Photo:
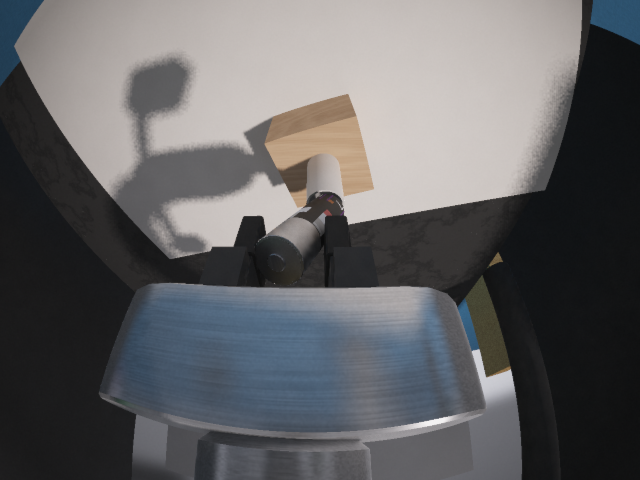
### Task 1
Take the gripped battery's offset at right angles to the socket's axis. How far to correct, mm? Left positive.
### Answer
1.0 mm
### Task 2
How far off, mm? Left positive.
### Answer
-1.0 mm
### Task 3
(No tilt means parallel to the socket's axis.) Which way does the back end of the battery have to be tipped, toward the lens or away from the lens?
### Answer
Away from the lens
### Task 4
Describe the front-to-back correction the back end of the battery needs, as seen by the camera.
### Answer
Leaning away from the camera
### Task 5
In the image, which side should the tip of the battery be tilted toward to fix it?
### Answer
Left
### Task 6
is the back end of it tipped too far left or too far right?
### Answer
left
